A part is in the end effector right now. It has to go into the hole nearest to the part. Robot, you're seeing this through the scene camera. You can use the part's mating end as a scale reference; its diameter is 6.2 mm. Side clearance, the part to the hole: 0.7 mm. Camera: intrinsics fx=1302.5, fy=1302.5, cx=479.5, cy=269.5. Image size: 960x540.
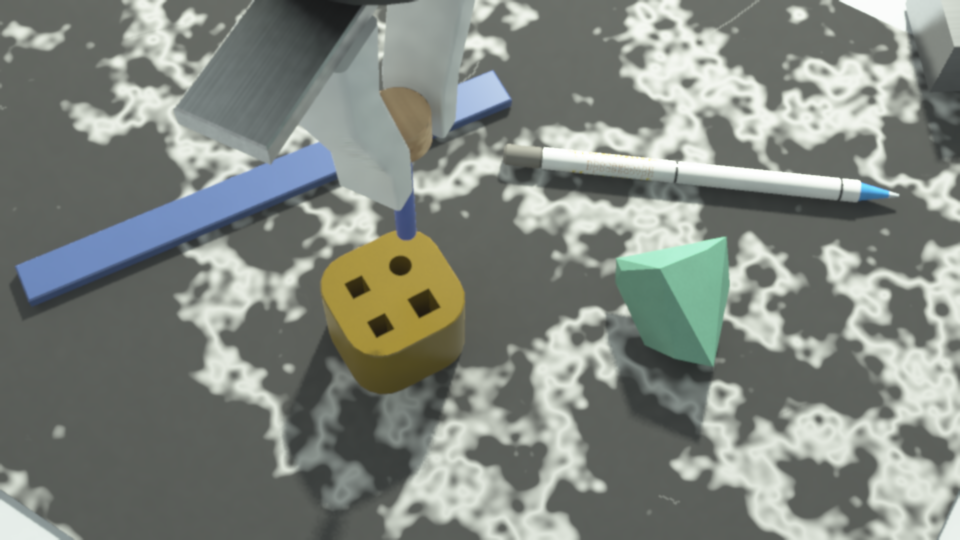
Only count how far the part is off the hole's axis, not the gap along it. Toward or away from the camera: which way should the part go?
Away from the camera
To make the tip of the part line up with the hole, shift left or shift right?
left
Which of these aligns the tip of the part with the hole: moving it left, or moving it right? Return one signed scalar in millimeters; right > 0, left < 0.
-2.8
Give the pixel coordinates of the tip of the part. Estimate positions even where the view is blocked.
(406, 232)
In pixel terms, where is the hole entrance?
(400, 265)
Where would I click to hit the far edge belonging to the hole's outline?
(399, 255)
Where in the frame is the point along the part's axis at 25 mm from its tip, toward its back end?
(403, 190)
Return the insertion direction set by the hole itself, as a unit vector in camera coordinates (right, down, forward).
[-0.01, 0.46, 0.89]
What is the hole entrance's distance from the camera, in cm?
42.4 cm
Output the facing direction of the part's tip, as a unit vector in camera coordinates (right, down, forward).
[-0.01, 0.46, 0.89]
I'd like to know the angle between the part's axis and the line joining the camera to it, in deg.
29
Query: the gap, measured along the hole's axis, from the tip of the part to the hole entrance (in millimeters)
24.7
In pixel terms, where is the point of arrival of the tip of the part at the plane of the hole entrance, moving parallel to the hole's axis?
(409, 269)
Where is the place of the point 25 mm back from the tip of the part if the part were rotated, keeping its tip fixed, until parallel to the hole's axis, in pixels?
(403, 190)
